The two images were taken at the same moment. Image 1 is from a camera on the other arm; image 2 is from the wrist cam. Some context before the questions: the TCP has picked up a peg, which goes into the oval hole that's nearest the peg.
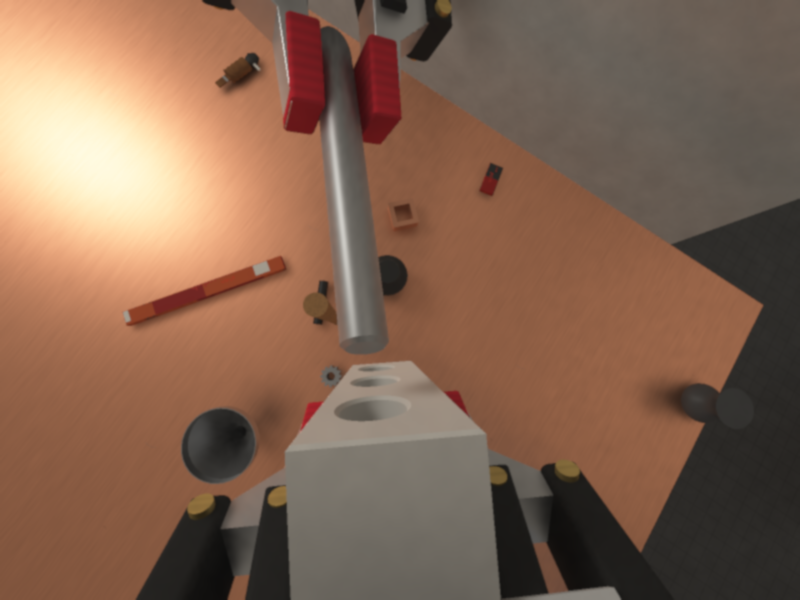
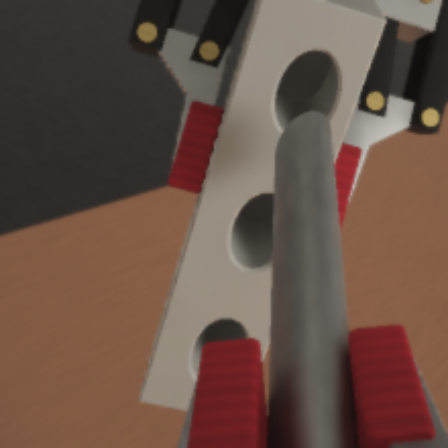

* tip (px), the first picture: (365, 348)
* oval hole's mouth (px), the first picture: (373, 406)
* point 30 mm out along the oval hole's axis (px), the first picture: (363, 257)
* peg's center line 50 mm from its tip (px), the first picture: (344, 159)
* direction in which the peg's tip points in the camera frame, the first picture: [0.14, 0.95, -0.29]
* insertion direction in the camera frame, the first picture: [0.07, 0.99, -0.08]
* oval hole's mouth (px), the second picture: (306, 95)
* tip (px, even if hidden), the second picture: (302, 143)
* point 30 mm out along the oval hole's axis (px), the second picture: (311, 146)
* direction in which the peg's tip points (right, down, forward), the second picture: [-0.07, -0.55, 0.83]
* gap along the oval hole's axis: 11.1 mm
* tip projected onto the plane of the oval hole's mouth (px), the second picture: (301, 125)
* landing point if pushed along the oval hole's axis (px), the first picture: (368, 399)
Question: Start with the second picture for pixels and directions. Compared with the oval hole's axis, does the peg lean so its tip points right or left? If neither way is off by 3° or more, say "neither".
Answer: neither
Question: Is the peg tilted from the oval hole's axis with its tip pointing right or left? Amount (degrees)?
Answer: right, 1°
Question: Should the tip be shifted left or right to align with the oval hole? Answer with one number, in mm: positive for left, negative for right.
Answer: -1.7
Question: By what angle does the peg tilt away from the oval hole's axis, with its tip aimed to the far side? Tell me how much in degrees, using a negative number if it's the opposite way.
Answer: -13
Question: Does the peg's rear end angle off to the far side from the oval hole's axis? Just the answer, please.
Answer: yes
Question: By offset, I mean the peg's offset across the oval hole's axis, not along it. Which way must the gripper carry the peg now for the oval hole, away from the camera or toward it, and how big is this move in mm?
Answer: Toward the camera, 7.1 mm.
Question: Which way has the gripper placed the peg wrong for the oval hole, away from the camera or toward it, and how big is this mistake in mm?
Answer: Away from the camera, 7.1 mm.
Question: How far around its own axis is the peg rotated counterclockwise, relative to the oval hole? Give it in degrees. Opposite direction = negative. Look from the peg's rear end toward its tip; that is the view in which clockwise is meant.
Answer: -3
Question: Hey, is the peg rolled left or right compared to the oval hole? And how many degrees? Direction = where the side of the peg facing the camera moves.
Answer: right, 3°
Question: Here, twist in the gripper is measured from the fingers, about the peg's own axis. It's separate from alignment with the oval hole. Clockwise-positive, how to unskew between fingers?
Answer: -23°
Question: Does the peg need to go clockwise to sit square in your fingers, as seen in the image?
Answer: No
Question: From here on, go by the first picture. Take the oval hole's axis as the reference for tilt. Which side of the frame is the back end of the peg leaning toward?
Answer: Left
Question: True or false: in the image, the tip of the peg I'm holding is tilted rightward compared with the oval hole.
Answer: True
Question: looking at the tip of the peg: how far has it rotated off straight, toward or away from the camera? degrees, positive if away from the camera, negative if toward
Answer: -12°
